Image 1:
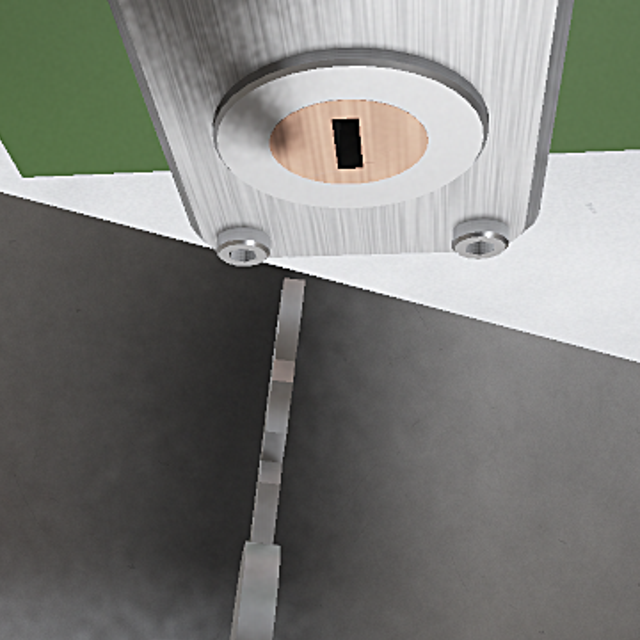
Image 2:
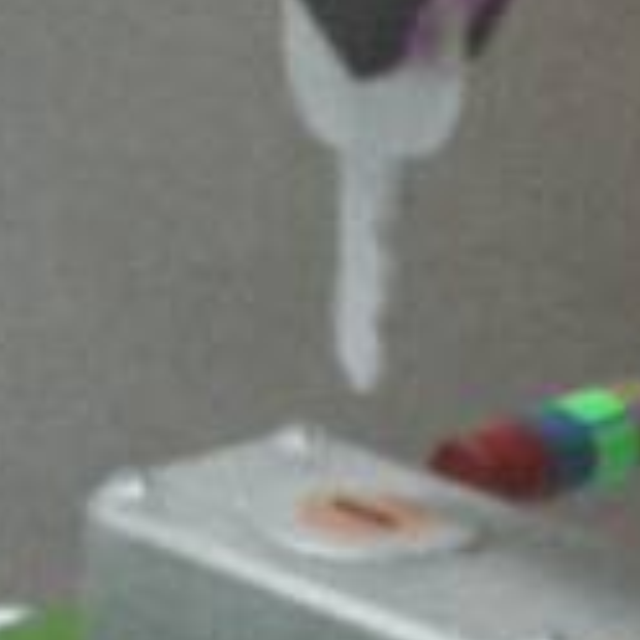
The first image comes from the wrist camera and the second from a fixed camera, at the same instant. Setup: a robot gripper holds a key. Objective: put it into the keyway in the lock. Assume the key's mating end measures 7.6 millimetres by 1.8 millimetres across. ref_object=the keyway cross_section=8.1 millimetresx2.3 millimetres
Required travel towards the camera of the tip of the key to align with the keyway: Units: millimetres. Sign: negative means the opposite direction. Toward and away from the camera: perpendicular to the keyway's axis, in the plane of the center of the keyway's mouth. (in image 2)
6.1

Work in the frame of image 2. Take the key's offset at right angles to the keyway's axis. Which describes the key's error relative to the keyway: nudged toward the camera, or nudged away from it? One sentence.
It's nudged away from the camera.

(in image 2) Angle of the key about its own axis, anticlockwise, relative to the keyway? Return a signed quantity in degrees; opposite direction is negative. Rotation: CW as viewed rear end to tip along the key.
-10

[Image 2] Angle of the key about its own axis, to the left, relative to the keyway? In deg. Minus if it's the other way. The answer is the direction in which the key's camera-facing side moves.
10

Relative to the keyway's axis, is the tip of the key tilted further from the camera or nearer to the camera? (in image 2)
nearer

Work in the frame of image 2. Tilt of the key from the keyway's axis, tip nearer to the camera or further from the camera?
nearer
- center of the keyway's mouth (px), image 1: [348, 144]
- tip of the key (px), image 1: [293, 283]
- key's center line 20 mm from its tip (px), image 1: [265, 504]
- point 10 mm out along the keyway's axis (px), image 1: [342, 252]
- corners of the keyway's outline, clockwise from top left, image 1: [331, 118], [358, 117], [363, 167], [338, 168]
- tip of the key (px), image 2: [369, 389]
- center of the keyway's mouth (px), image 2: [364, 513]
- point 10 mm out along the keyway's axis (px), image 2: [367, 417]
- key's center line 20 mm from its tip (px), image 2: [371, 190]
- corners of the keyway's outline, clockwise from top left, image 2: [326, 504], [342, 499], [403, 522], [387, 527]
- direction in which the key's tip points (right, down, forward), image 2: [-0.01, 1.00, 0.03]
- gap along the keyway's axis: 10.8 mm
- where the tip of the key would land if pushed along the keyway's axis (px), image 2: [365, 492]
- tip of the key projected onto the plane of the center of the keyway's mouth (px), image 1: [300, 170]

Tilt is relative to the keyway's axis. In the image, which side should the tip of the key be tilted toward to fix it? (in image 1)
Left

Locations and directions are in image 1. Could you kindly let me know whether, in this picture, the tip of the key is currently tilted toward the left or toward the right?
The tip is tilted toward the right.
